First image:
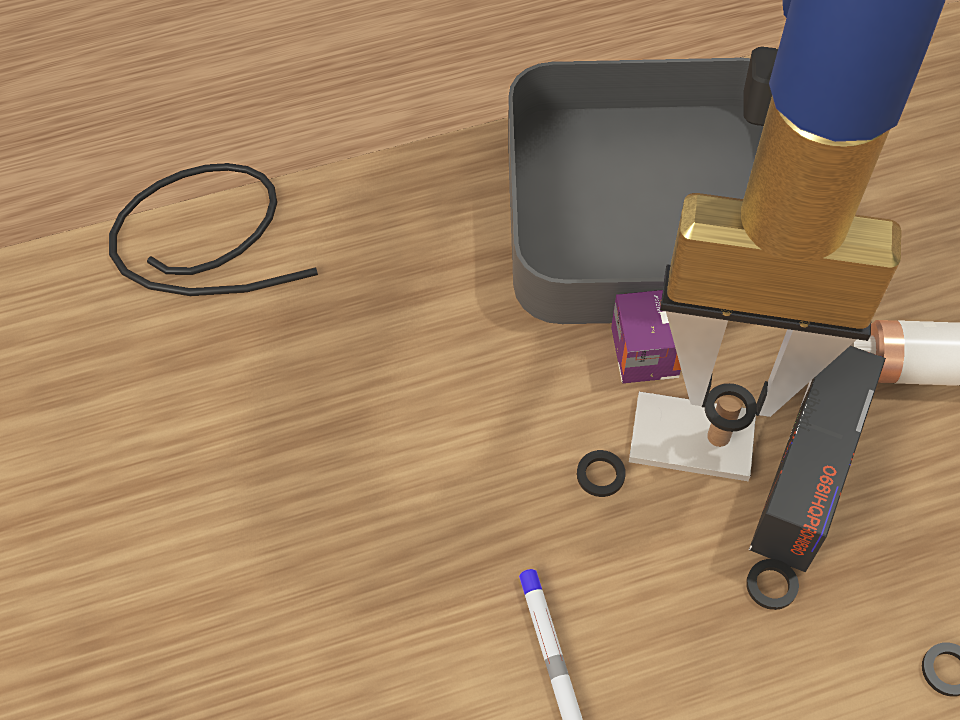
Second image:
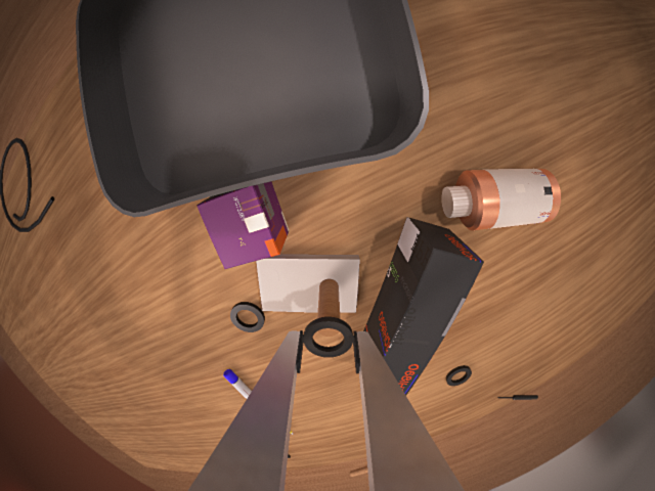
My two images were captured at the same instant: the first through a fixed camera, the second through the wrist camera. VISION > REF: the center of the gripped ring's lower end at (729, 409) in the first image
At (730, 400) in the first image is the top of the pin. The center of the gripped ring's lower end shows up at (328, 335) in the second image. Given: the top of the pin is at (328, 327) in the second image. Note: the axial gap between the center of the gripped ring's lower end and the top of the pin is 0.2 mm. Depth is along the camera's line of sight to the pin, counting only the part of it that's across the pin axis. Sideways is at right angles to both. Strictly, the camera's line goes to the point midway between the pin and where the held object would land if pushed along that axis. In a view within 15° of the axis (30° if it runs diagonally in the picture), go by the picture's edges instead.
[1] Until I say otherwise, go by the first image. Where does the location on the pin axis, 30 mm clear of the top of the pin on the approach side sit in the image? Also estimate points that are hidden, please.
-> (740, 372)
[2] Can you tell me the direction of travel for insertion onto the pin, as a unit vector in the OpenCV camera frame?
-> [0.01, 0.50, 0.87]
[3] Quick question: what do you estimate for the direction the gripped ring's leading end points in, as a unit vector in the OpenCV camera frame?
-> [0.01, 0.50, 0.87]
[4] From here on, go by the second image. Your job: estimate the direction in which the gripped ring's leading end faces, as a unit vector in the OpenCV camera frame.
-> [0.01, -0.39, 0.92]
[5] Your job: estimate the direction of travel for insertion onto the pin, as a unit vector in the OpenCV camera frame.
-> [0.01, -0.39, 0.92]
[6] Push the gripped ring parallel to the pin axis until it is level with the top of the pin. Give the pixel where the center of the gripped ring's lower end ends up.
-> (328, 335)
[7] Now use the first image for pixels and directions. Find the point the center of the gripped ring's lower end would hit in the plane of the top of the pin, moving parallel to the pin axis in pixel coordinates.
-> (729, 409)
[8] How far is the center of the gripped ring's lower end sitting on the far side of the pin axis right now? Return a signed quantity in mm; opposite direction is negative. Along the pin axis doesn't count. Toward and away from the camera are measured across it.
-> -5.1
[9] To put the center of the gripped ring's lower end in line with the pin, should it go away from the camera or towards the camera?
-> away
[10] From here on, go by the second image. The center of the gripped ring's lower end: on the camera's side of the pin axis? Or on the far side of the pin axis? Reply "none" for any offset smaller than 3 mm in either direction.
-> far side
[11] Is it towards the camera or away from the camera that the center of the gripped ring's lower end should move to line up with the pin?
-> towards
